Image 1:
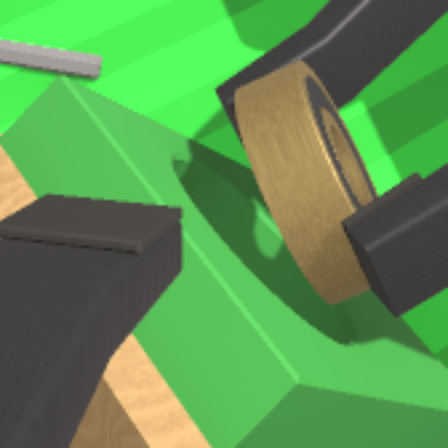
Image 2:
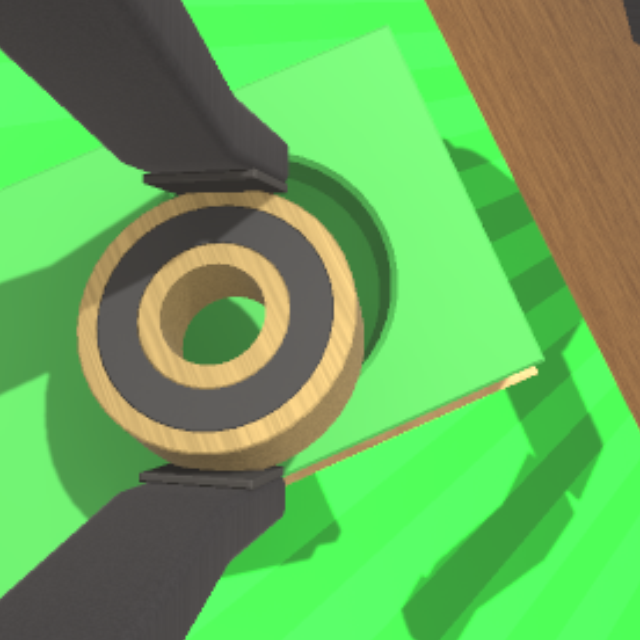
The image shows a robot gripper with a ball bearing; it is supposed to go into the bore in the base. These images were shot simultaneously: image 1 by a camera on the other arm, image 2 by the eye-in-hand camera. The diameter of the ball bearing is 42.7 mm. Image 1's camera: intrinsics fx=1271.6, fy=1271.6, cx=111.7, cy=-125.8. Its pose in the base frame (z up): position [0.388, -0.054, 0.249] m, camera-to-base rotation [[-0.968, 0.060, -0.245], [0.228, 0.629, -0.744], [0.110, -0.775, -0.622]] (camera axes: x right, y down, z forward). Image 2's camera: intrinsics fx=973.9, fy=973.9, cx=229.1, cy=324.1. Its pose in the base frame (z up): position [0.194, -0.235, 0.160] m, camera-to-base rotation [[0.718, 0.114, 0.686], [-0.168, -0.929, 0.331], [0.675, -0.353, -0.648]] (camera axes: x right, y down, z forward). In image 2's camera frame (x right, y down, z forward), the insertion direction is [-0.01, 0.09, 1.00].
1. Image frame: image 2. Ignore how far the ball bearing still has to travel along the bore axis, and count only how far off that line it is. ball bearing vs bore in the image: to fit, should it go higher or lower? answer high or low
high

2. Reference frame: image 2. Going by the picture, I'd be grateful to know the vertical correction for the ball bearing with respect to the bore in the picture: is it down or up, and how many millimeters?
Up, 11 mm

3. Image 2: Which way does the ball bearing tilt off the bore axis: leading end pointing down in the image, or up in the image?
down

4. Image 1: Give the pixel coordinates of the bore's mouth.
(263, 244)

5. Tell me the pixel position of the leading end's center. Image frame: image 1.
(286, 193)

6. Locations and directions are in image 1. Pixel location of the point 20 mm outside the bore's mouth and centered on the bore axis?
(341, 165)

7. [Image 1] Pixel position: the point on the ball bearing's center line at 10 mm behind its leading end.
(334, 171)

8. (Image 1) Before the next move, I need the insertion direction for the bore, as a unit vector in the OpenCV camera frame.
[-0.68, 0.73, 0.07]

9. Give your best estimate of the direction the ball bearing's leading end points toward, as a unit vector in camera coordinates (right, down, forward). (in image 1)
[-0.87, 0.45, 0.20]

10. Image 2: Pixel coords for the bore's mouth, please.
(264, 282)

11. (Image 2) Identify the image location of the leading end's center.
(231, 343)

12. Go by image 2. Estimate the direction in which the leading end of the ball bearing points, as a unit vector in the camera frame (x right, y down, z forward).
[0.22, 0.36, 0.91]

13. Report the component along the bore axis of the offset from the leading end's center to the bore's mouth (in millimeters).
8

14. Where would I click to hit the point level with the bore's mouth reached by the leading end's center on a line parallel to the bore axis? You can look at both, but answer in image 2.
(230, 346)

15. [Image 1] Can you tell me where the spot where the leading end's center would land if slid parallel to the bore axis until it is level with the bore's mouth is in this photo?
(258, 222)

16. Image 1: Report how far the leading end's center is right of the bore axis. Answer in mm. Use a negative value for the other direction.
-3

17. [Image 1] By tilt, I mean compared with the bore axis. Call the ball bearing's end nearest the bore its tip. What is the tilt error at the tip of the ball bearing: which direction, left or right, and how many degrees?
Left, 20.7°

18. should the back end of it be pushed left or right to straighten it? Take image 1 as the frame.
left
